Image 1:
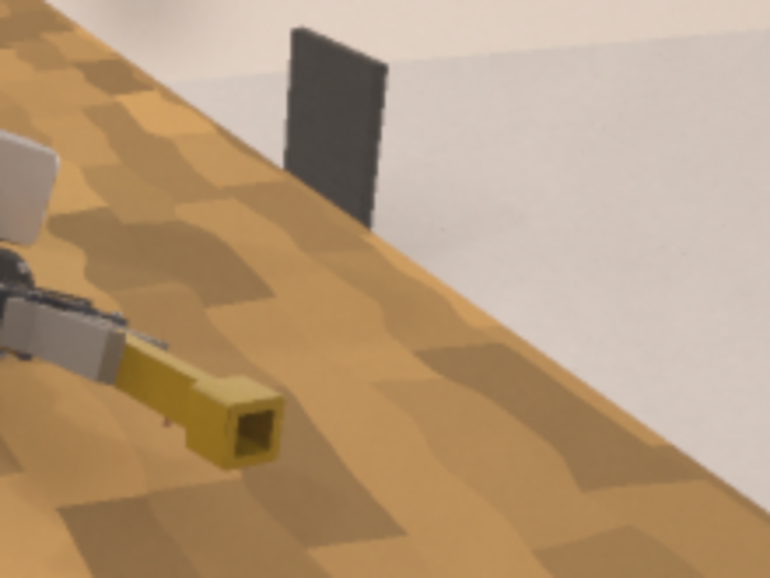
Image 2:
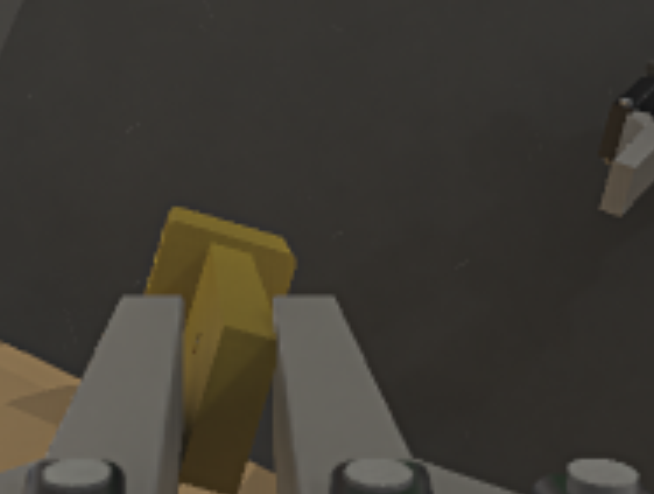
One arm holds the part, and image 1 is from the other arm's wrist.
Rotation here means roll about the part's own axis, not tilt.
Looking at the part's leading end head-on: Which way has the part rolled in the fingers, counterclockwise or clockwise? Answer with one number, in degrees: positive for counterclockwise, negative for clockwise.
17
